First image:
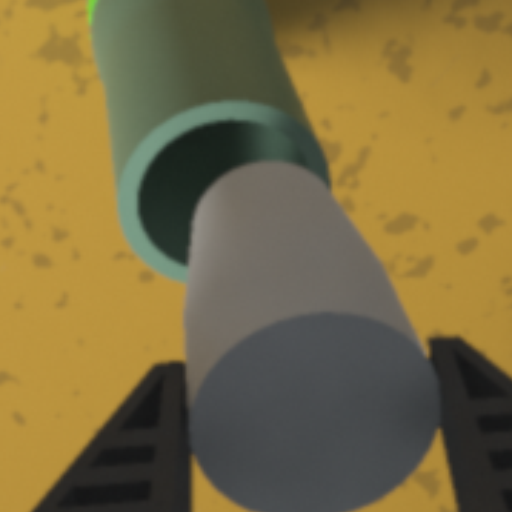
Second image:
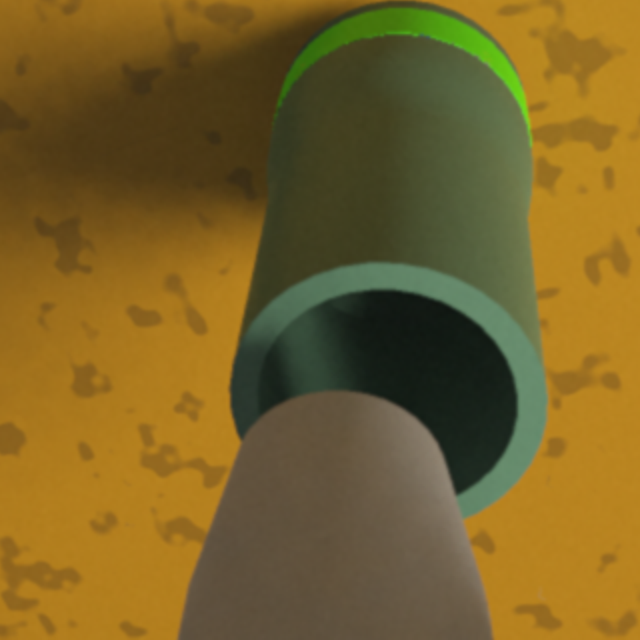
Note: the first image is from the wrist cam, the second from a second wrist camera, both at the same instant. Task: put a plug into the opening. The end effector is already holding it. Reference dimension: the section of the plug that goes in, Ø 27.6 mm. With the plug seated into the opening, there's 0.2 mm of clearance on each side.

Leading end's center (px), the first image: (265, 226)
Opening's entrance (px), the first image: (225, 197)
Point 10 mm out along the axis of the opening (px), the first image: (235, 235)
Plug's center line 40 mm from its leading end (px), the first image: (316, 419)
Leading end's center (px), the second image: (339, 478)
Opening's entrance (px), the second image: (386, 402)
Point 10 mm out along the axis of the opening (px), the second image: (383, 457)
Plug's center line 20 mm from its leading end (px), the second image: (336, 617)
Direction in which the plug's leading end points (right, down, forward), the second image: [0.10, -0.42, 0.90]
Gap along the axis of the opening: 11.4 mm
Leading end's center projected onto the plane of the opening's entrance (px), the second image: (345, 416)
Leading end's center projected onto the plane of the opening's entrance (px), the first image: (252, 183)
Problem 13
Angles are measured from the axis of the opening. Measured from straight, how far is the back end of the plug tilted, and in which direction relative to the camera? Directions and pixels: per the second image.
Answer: 2.3°, away from the camera
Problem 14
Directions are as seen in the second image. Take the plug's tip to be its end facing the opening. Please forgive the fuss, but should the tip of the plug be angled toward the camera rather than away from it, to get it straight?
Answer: No
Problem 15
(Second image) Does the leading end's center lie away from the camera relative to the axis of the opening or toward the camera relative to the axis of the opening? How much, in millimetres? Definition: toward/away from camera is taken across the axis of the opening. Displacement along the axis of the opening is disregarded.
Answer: Away, 2.2 mm
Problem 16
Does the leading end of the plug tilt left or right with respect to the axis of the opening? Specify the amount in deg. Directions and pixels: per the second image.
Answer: Left, 2.4 deg
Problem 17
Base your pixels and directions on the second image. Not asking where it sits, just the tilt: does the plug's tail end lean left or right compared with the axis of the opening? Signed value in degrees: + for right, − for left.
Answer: 2.4
